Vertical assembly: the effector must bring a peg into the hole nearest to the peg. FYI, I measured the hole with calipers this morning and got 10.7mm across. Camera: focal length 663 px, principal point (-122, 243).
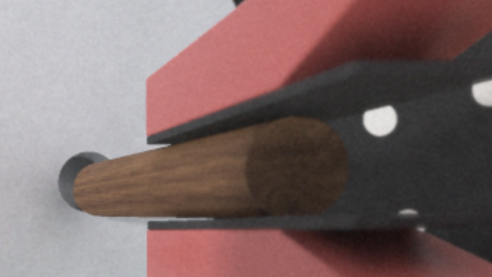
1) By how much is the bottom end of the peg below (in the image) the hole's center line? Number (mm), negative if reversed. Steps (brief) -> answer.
Tip at (99, 189), hole at (88, 181)
Gap along the axis ≈ 7.8 mm
Pushed straight in, it lands at (86, 192)
Its miss has a component of 9.6 px down in the image
Scale that way ≈ 5.65 px/mm
Offset = 9.6 / 5.65 = 1.7 mm
Answer: 1.7
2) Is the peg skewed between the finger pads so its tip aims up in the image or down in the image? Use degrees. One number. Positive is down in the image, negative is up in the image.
-2
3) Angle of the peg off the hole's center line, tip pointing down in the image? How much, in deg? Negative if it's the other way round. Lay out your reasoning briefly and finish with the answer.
Tip at (99, 189)
50 mm back along its center line: (278, 170)
If it were straight, that would be at (274, 155)
The difference has a component of 15.8 px down in the image
At about 11.12 px/mm, that's 15.8 / 11.12 = 1.4 mm
Its tail end leans asin(1.4 / 50) = 2° that way, so its tip points up in the image
Answer: -2
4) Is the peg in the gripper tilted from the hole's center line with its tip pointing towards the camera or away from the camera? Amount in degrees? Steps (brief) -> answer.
Tip at (99, 189)
50 mm back along its center line: (278, 170)
If it were straight, that would be at (274, 155)
The difference has a component of 1.4 px away from the camera
At about 11.28 px/mm, that's 1.4 / 11.28 = 0.1 mm
Its tail end leans asin(0.1 / 50) = 0° that way
Answer: 0 degrees
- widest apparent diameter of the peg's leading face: 54 px
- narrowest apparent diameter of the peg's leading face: 53 px
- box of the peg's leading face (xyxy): [73, 162, 126, 216]
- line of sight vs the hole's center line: 17 degrees
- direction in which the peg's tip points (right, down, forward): [0.01, -0.05, 1.00]
